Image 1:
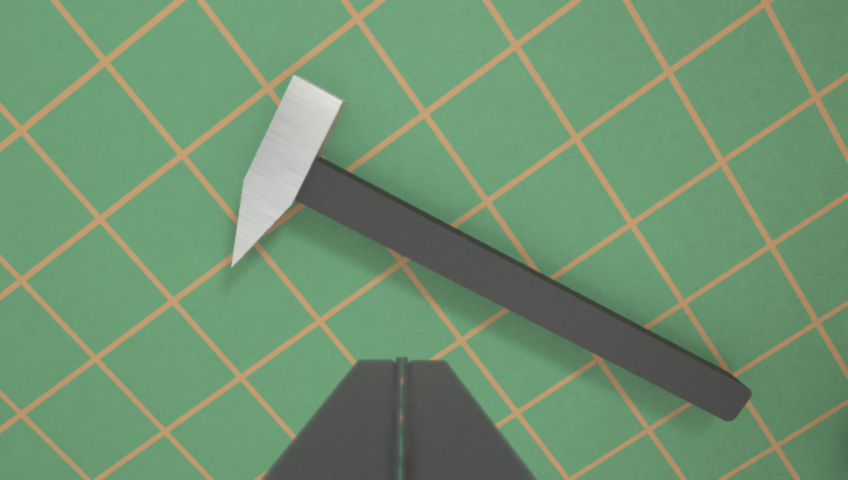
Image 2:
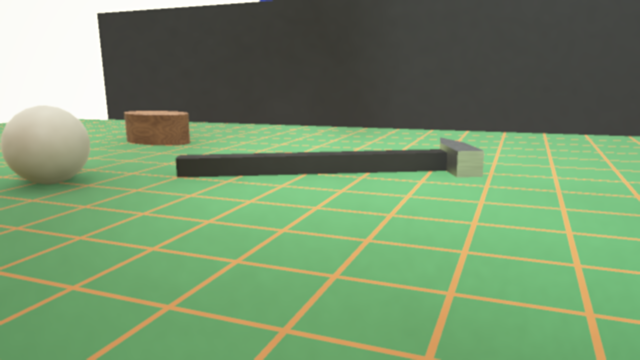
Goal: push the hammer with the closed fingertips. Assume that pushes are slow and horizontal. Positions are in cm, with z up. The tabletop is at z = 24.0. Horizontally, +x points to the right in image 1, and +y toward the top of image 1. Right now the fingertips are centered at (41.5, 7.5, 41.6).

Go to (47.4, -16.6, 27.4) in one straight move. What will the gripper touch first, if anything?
Nothing
